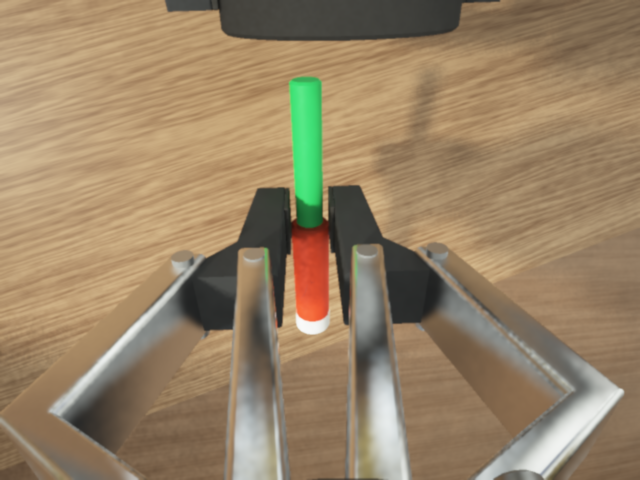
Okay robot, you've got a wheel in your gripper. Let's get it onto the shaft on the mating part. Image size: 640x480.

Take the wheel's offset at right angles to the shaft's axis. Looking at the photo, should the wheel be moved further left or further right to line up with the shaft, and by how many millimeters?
Further left, 8.1 mm
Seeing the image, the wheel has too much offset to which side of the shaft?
The right
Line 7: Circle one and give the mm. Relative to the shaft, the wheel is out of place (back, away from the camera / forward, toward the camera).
Forward, toward the camera, 3.6 mm
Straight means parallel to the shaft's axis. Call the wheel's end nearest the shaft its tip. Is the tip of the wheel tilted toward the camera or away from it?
toward
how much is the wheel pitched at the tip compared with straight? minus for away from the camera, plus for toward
+2.4°
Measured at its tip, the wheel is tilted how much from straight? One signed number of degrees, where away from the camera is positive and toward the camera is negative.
-2.4°
